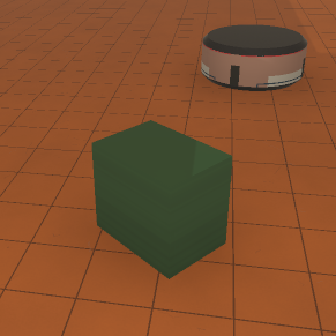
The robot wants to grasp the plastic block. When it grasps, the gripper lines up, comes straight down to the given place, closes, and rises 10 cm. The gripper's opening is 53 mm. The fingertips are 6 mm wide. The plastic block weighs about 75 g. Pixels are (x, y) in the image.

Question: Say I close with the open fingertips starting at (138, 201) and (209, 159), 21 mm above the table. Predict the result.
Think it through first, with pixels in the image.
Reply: Way in: a finger hits the plastic block at (136, 158).
Answer: A finger hits the plastic block on the way in.
